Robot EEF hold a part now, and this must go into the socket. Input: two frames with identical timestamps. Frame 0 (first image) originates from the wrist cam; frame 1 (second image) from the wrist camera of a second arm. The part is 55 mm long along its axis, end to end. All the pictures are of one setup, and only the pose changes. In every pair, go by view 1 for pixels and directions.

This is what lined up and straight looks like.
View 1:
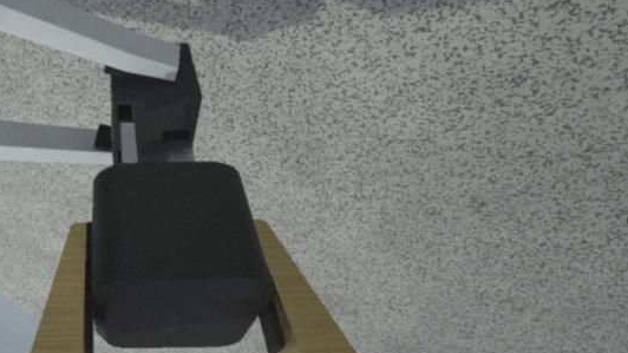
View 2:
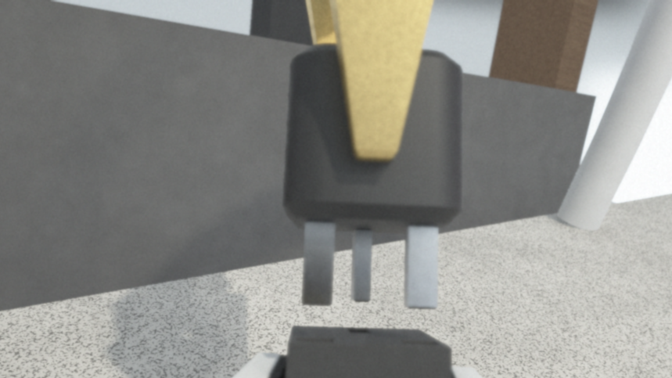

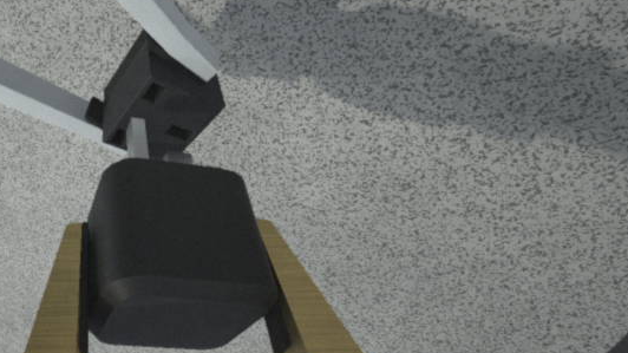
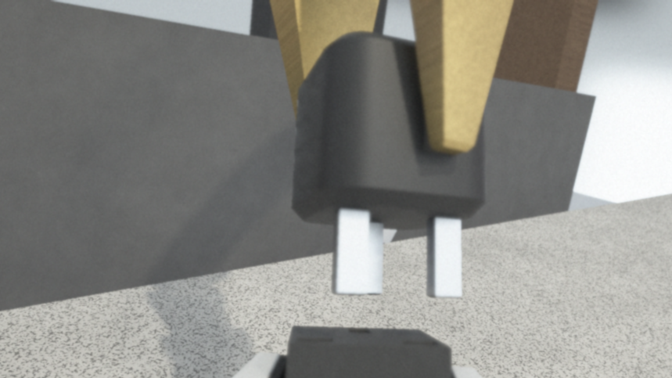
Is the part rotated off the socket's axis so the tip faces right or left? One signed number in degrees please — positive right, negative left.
-2
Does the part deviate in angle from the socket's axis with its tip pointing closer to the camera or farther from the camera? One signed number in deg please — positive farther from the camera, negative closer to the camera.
-1
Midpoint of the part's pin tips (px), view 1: [154, 151]

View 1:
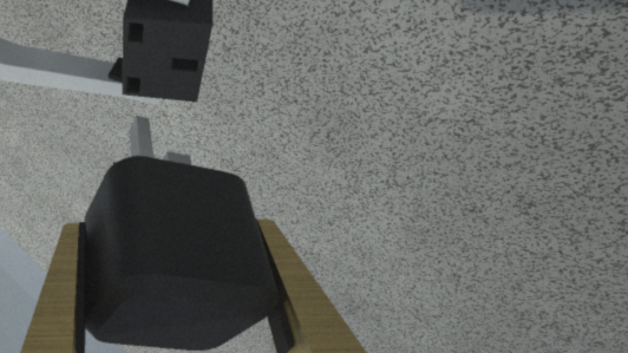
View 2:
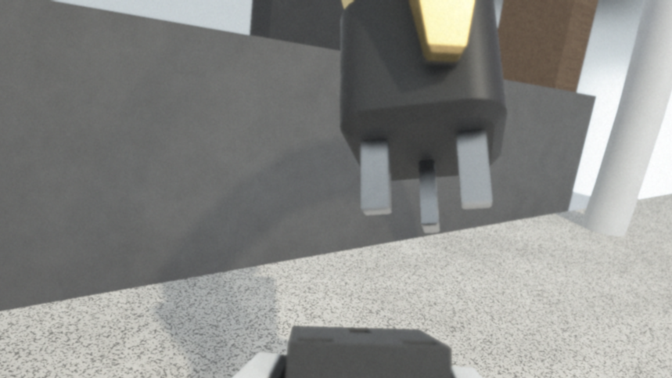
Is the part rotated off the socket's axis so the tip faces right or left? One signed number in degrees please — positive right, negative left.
-11
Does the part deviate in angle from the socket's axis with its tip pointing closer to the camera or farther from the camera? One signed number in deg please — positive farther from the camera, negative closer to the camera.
1
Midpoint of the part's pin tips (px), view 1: [154, 151]

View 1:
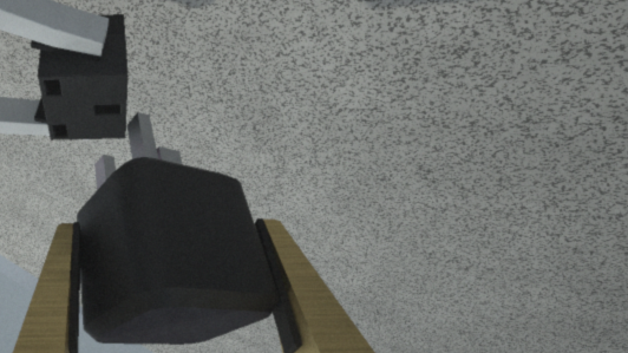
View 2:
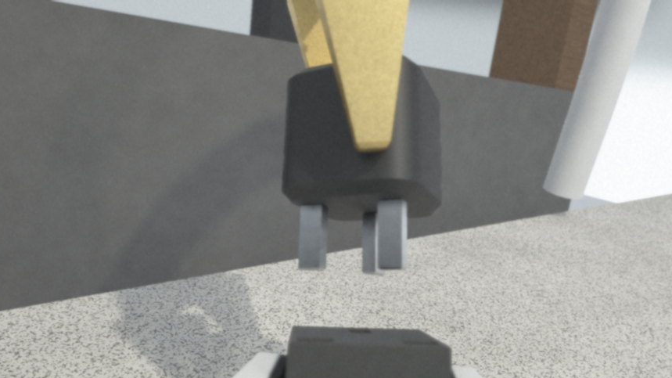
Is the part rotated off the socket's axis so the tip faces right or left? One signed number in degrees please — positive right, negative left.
-4
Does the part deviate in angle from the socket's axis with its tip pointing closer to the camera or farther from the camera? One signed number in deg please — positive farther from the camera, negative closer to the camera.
0
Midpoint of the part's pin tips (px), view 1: [146, 146]
